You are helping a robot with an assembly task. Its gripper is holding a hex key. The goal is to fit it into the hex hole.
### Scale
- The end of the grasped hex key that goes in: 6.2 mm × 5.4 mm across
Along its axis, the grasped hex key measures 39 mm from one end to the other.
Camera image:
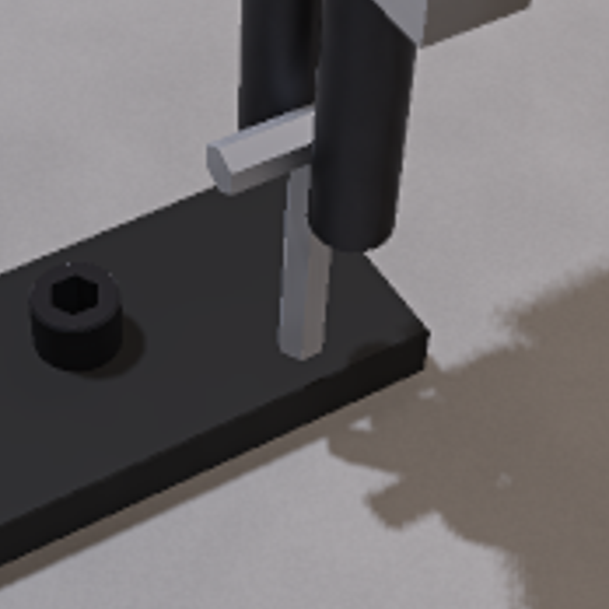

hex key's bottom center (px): [300, 343]
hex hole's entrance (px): [74, 295]
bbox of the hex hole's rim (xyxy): [50, 275, 98, 314]
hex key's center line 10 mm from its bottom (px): [304, 289]
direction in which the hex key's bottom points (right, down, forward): [-0.02, 0.62, 0.78]
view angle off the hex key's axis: 41°

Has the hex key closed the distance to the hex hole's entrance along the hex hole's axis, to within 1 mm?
yes
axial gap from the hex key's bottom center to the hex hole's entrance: 0 mm
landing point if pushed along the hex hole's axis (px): [300, 345]

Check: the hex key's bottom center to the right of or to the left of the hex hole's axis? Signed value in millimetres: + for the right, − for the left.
+29

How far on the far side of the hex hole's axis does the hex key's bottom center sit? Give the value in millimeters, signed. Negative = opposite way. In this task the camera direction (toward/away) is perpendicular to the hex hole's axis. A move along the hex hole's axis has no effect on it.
-9

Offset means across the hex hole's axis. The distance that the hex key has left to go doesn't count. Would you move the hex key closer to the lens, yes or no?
No
